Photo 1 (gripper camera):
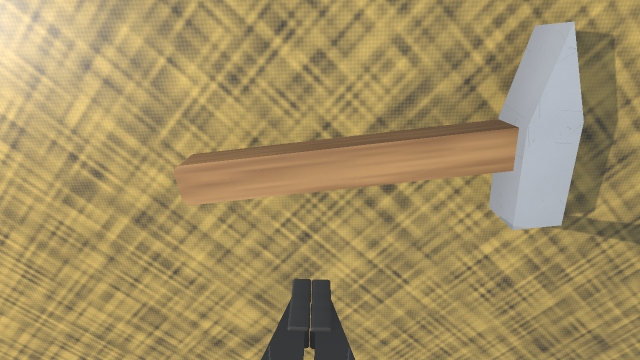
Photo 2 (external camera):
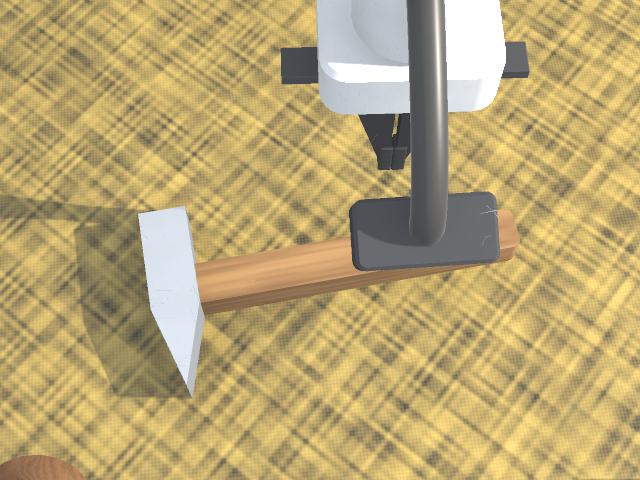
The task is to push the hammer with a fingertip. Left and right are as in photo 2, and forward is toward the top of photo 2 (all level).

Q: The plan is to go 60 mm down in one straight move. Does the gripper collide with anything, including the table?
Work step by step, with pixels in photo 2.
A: Path of the gripper's tip: [390, 162] to [383, 212]
Height above the table: 92 mm to 32 mm
Nothing is in the way.
Answer: No
